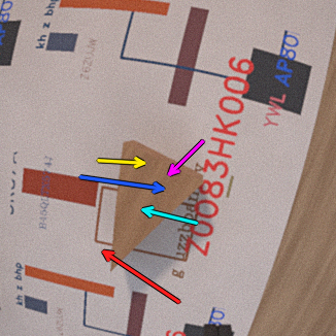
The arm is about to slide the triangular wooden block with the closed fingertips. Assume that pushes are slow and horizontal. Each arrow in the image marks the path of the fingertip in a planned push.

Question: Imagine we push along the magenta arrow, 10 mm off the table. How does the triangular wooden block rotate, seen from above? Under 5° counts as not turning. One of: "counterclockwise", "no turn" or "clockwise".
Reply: no turn
